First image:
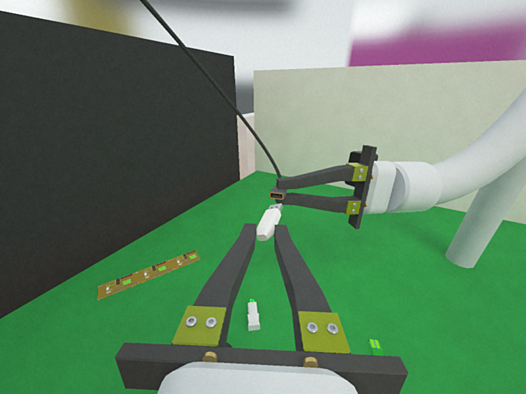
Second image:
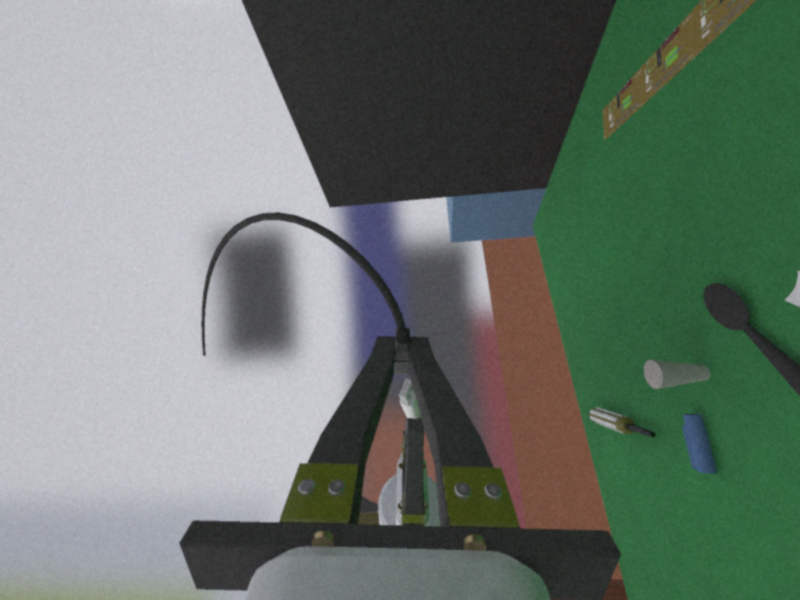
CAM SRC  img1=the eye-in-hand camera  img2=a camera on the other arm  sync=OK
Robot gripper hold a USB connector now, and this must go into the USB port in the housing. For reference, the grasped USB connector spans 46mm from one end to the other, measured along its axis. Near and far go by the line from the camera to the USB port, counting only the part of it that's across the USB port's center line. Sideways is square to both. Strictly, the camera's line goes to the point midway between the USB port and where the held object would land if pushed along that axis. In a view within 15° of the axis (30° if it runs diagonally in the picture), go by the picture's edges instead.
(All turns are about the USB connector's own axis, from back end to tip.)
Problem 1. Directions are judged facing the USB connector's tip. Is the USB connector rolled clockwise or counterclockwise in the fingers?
Clockwise

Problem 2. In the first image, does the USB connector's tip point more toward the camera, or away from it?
Away
